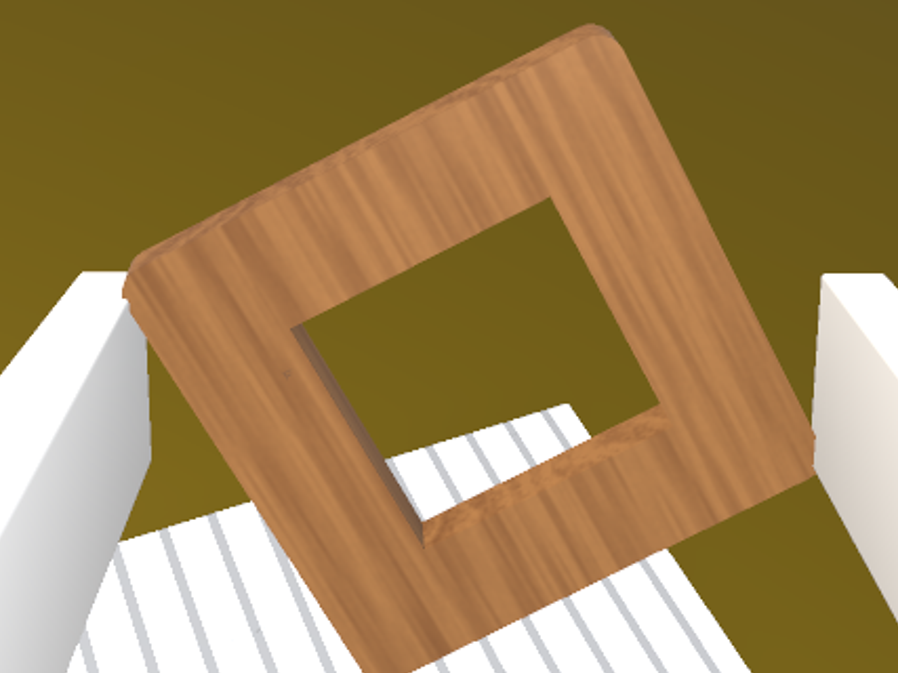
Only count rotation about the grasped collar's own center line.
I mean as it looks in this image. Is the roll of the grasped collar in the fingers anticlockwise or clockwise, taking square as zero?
anticlockwise
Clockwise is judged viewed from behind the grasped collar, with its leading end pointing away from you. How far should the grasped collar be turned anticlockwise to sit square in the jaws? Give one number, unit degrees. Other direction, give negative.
-27.6
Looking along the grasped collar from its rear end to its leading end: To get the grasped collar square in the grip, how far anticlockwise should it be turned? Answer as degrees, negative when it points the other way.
-27.6
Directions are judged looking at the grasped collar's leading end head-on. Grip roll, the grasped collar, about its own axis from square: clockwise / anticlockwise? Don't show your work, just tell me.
clockwise
